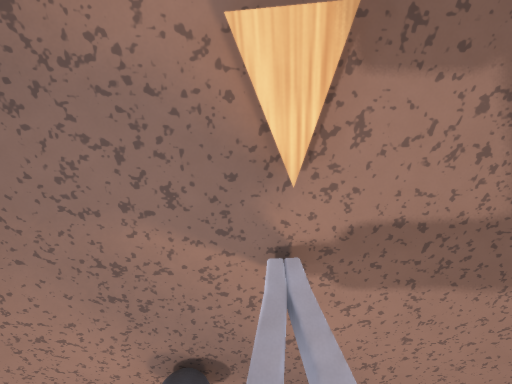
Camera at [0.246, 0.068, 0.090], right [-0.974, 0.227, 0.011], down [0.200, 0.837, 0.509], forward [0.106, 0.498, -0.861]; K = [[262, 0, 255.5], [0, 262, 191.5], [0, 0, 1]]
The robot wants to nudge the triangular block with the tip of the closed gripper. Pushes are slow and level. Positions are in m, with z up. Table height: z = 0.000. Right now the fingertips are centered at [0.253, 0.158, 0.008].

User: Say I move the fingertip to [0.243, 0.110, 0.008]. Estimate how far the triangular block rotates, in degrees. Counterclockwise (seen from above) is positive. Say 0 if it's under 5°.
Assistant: 0
